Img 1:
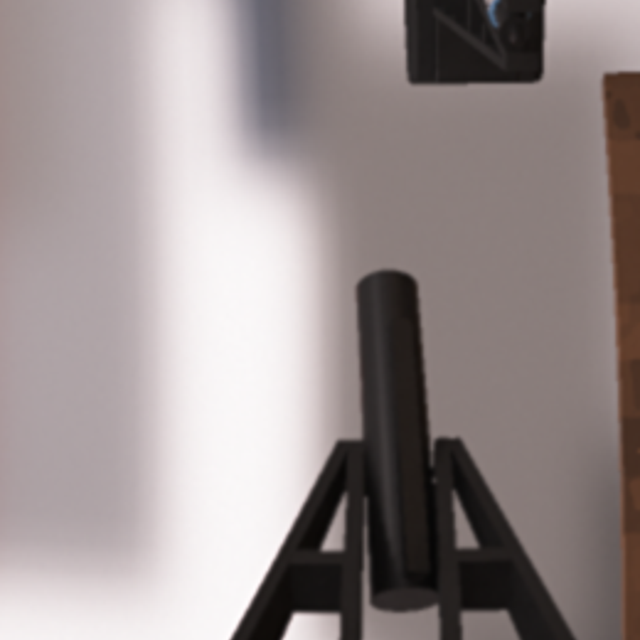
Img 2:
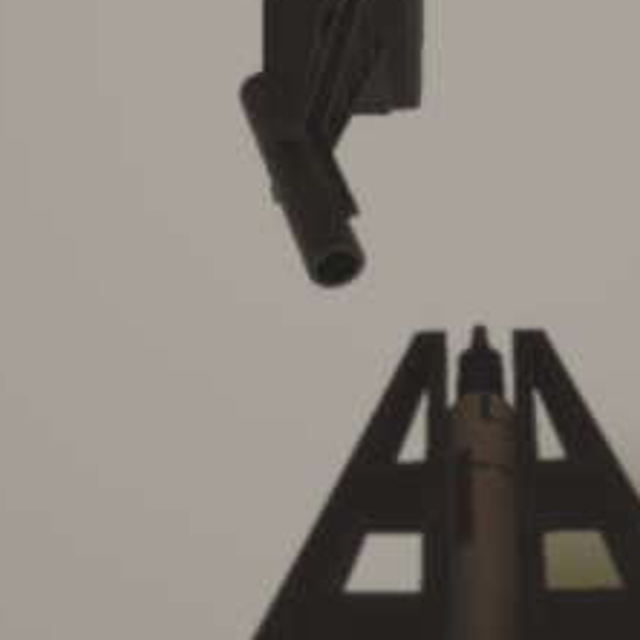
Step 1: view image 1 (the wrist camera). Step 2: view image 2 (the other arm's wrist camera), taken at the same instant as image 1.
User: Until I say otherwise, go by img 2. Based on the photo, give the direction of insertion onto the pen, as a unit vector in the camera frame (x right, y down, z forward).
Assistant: [-0.02, 0.51, -0.86]
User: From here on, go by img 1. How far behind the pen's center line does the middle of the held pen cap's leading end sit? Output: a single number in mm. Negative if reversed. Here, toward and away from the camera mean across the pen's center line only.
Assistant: 20
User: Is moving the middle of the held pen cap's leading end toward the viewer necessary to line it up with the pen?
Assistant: Yes
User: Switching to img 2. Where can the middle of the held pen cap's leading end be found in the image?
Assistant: (337, 266)
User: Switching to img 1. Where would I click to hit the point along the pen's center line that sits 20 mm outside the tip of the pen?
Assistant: (531, 92)
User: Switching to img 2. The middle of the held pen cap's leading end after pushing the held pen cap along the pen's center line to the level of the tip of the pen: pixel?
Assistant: (317, 457)
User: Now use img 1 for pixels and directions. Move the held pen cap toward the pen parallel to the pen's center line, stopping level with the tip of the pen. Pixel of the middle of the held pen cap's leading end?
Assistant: (385, 157)
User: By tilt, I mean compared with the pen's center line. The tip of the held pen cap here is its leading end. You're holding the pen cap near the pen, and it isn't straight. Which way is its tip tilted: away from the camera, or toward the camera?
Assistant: toward
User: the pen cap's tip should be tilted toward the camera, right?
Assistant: no
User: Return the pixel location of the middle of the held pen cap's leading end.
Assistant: (386, 286)
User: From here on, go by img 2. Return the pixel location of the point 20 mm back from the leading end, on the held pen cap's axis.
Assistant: (305, 192)
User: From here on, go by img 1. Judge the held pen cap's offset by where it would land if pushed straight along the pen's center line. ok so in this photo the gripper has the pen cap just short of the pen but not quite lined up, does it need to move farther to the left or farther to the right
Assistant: farther to the right
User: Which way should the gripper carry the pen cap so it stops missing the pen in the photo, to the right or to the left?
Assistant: It should carry it to the right.
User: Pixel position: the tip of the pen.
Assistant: (518, 43)
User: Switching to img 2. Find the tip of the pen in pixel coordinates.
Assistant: (479, 329)
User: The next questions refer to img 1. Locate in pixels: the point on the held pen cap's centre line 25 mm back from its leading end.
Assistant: (395, 427)
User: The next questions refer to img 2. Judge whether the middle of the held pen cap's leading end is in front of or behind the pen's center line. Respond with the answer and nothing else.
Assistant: Behind
